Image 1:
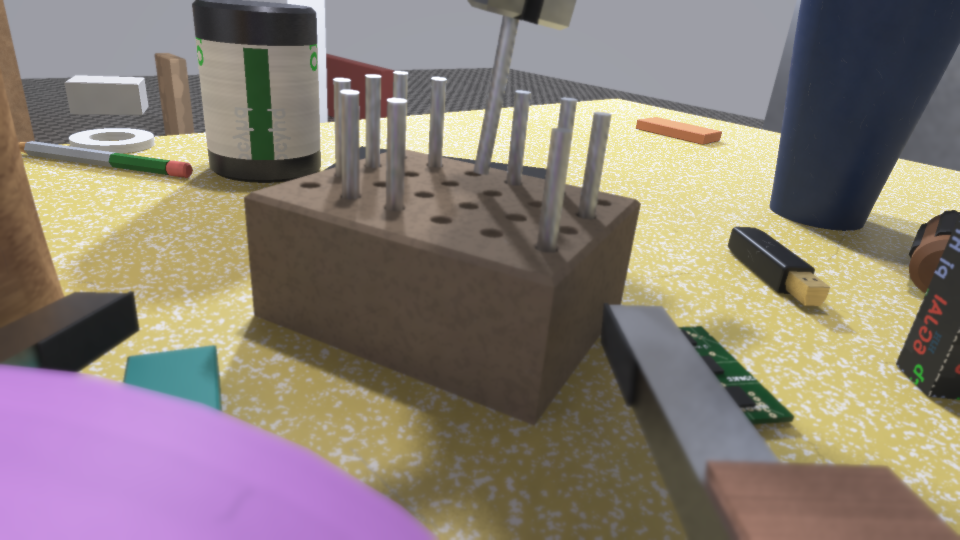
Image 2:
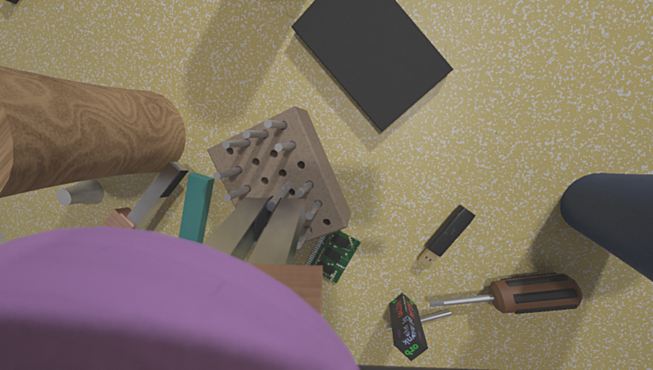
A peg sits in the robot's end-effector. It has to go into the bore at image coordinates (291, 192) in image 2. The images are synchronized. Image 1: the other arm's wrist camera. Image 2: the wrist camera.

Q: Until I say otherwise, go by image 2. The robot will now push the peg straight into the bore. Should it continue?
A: No. Swing the peg's back end 8° left, pivoting on its tip. Move the peg 6.3 mm down in the image. Then guide it straight in.
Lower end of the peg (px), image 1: (481, 172)
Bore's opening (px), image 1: (492, 193)
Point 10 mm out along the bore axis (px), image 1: (495, 159)
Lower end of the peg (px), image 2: (289, 184)
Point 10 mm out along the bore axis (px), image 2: (286, 195)
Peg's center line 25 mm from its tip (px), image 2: (282, 192)
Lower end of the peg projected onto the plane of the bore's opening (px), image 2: (291, 183)
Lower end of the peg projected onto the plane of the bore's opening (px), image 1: (479, 187)
